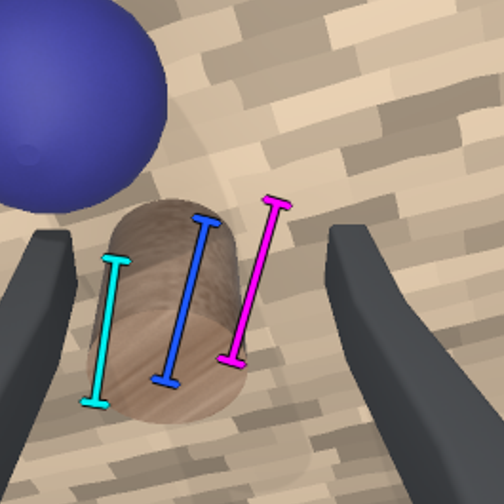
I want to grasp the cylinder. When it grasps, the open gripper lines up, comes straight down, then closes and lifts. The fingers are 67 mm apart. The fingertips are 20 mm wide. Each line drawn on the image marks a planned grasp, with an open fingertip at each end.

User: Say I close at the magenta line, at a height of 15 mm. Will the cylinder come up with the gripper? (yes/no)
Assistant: no
